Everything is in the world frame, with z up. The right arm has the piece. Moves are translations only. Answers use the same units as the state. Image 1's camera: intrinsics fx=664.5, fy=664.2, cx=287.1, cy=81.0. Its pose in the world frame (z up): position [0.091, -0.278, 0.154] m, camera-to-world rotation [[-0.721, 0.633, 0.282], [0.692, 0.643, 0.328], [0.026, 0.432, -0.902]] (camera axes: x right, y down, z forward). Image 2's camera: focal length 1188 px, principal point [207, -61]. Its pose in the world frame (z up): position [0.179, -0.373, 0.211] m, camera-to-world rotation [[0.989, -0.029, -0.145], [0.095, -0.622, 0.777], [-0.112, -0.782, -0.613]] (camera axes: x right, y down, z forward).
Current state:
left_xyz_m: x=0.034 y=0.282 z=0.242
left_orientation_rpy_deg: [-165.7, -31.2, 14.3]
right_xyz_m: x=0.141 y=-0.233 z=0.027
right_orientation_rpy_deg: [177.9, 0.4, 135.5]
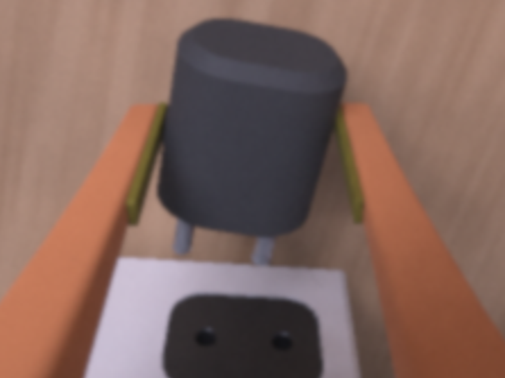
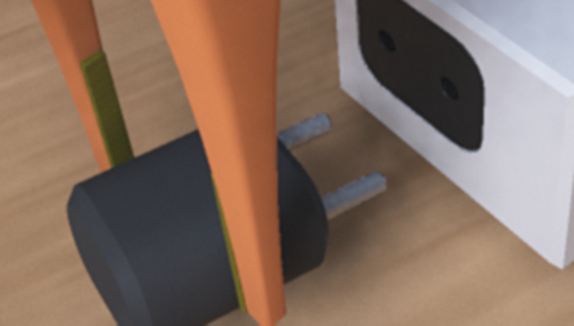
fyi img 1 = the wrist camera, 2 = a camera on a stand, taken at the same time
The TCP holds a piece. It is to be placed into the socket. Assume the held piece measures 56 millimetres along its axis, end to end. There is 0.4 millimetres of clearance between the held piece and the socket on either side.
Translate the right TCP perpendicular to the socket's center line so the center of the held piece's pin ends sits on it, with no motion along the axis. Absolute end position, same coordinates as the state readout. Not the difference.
x=0.136 y=-0.228 z=0.030
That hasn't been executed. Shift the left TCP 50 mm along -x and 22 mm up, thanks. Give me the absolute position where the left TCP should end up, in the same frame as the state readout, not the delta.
x=-0.016 y=0.282 z=0.264
